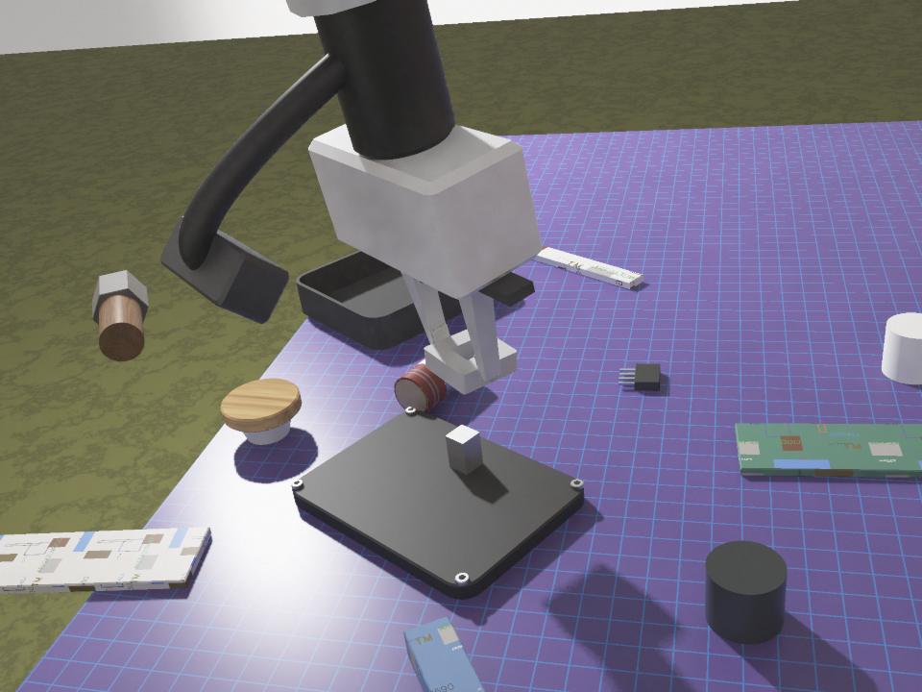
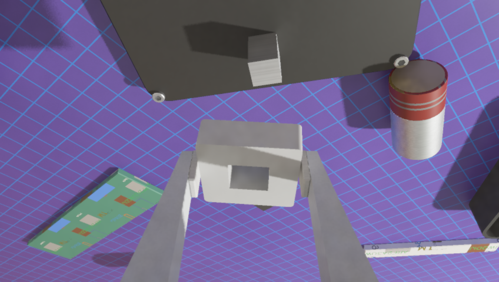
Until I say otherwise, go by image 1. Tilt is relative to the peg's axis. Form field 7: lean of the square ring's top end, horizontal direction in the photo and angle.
Right, 3°
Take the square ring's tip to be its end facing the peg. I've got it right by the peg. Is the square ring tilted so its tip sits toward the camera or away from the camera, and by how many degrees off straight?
Tip away from the camera, 3°
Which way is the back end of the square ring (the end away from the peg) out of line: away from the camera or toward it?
Toward it
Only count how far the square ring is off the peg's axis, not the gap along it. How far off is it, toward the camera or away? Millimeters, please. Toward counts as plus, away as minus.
+1 mm
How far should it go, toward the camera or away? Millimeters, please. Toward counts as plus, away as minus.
-1 mm
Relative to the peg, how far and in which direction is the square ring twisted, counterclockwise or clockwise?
It's twisted 11° clockwise.
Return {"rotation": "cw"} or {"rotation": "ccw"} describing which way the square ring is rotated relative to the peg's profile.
{"rotation": "cw"}
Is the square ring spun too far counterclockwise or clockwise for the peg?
Clockwise
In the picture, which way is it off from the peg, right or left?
right
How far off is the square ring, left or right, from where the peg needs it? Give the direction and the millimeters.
9 mm right
